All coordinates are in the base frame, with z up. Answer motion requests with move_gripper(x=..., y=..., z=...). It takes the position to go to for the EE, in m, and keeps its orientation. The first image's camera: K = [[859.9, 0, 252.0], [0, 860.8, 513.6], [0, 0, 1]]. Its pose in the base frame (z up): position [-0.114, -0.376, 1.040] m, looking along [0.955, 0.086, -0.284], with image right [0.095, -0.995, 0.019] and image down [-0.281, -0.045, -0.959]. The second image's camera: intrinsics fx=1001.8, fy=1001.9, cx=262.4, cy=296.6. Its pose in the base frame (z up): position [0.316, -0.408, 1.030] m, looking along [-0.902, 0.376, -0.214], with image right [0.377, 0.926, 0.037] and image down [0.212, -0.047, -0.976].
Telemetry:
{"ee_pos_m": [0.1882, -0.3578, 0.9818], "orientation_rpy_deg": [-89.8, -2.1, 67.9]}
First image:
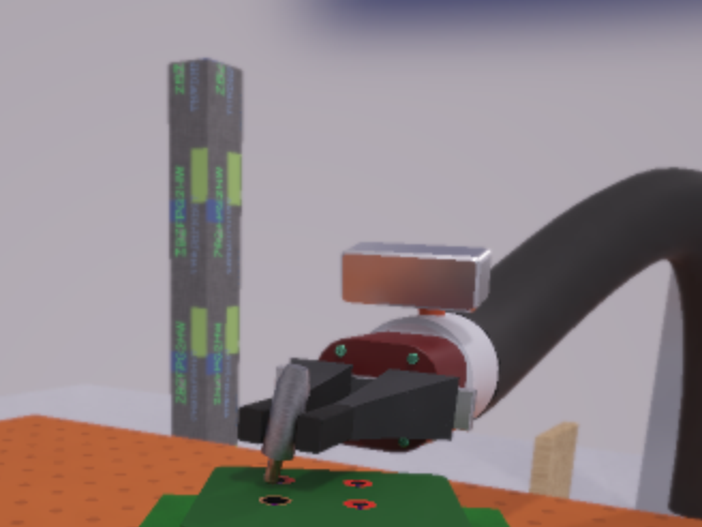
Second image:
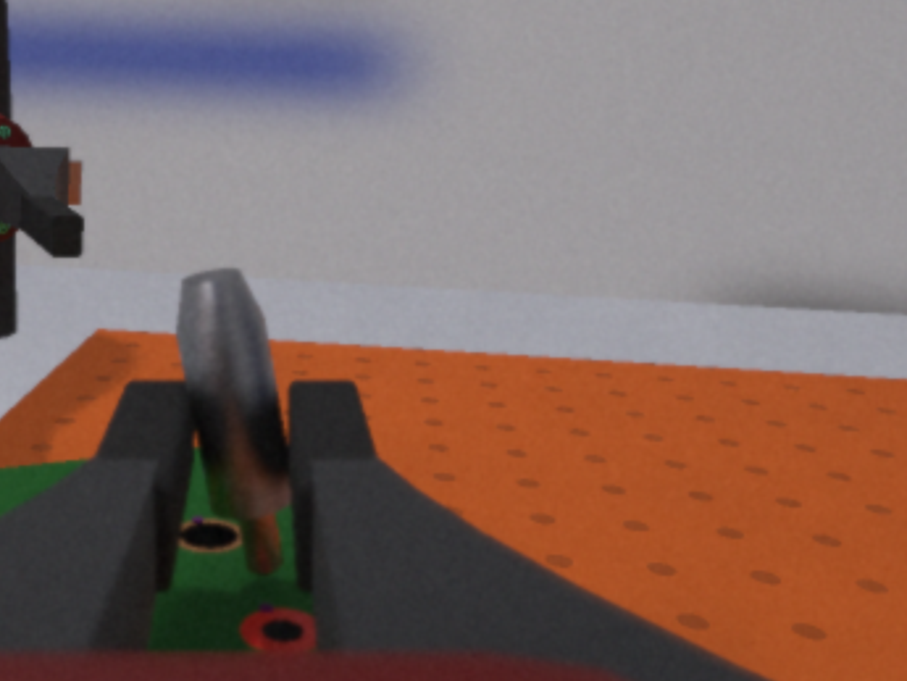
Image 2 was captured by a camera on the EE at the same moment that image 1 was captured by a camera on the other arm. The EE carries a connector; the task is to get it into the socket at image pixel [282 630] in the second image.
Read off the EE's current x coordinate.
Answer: 0.1882 m

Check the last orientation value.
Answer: [-89.8, -2.1, 67.9]

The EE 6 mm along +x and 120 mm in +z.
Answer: move_gripper(x=0.1942, y=-0.3578, z=1.1018)
